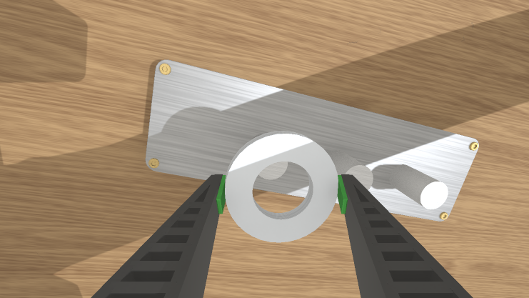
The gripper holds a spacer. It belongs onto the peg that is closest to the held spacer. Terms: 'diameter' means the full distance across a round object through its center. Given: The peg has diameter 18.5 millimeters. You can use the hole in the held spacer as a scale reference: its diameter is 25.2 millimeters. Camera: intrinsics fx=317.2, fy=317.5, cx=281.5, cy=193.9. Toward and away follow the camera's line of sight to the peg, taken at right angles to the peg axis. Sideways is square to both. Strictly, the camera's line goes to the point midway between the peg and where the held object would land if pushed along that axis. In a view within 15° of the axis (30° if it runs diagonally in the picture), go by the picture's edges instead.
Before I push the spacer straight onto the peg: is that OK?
Yes. It's lined up and straight, so slide it straight on.
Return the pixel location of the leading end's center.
(280, 186)
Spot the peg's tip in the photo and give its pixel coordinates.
(271, 163)
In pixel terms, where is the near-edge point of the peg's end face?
(263, 148)
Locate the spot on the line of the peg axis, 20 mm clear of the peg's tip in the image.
(276, 173)
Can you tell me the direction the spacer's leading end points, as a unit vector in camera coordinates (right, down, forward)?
[-0.17, -0.35, 0.92]
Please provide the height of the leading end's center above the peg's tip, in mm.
38 mm
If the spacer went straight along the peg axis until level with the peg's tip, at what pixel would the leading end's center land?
(269, 163)
